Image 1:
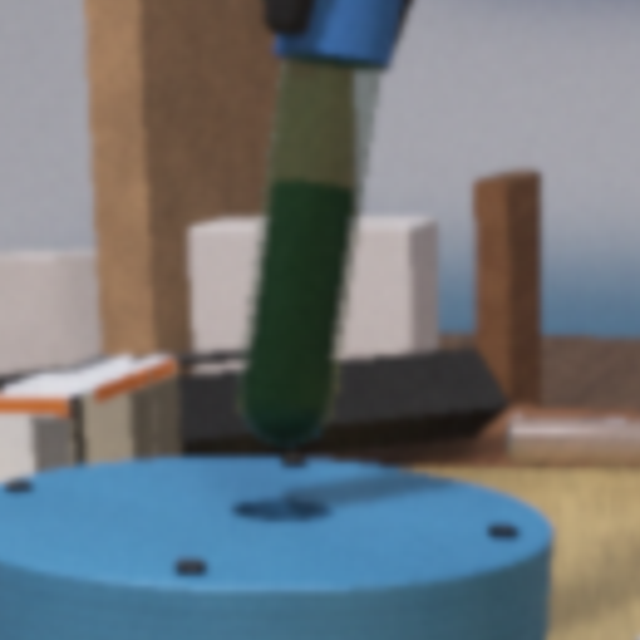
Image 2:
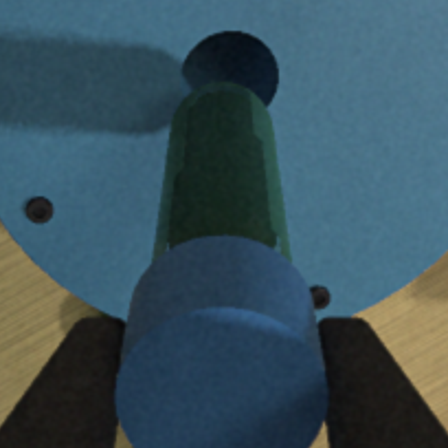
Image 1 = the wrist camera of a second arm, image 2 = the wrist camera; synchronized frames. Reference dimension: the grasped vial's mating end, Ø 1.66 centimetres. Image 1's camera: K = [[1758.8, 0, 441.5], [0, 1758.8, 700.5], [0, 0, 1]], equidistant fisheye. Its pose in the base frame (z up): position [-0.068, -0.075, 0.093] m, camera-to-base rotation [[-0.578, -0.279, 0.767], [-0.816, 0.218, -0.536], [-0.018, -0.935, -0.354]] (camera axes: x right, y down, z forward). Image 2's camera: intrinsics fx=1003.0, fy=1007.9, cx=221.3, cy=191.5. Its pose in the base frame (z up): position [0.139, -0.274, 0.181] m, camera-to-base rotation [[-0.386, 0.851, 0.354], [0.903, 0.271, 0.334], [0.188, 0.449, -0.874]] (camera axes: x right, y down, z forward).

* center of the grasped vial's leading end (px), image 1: [279, 443]
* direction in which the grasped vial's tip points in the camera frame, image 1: [-0.14, 0.96, 0.23]
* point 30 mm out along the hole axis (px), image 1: [287, 334]
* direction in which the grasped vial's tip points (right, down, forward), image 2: [0.00, -0.39, 0.92]
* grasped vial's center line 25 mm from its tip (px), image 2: [221, 174]
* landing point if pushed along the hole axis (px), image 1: [278, 505]
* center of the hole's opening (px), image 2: [229, 79]

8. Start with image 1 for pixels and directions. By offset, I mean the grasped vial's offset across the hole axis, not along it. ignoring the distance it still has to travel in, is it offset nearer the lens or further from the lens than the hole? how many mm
further from the lens, 3.9 mm
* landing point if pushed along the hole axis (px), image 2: [214, 95]
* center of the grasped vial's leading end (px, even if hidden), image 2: [221, 117]
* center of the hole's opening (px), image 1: [282, 510]
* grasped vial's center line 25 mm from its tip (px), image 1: [299, 298]

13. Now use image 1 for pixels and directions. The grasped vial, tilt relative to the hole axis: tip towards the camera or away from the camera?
towards

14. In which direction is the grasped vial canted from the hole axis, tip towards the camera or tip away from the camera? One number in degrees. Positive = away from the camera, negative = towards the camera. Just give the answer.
-4
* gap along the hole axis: 10.8 mm
